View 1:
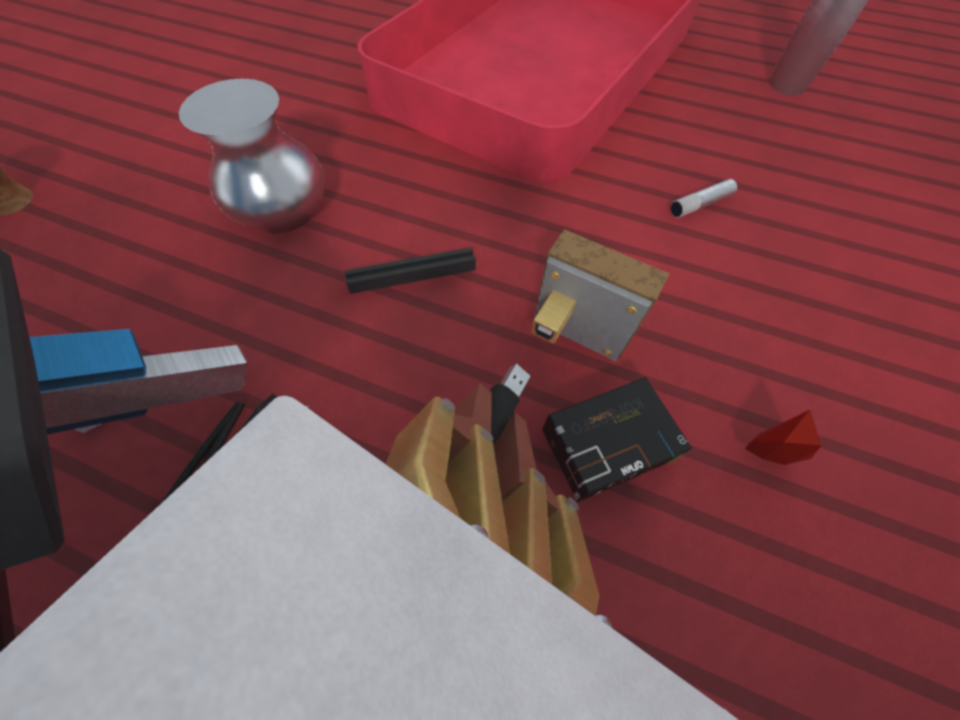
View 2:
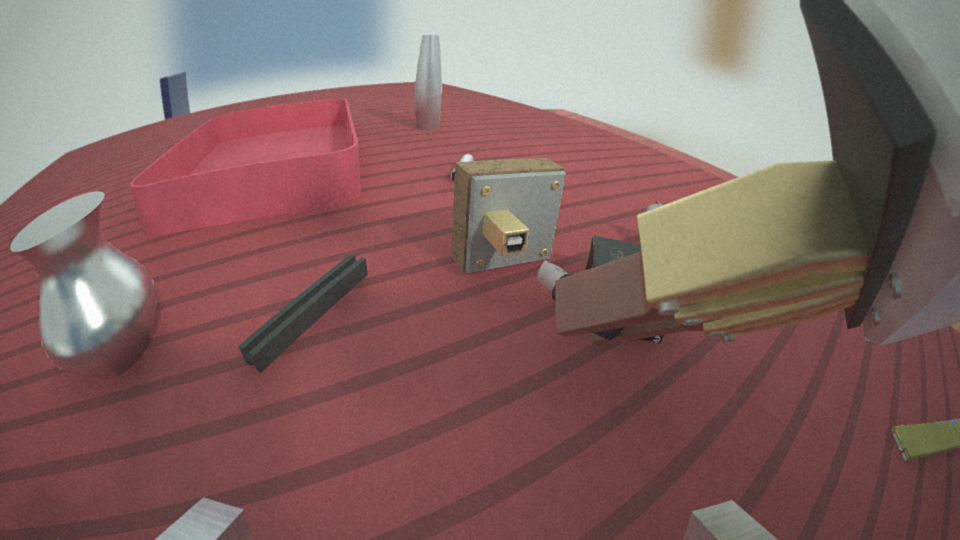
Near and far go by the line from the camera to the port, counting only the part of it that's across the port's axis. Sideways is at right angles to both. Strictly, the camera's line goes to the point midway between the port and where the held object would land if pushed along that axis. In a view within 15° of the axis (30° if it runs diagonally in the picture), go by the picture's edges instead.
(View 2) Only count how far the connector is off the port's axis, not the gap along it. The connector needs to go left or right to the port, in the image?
Left
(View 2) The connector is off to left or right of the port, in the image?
Right
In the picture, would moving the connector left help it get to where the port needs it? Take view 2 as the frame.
Yes
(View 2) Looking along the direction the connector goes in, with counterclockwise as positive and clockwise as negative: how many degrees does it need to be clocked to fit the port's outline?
29°
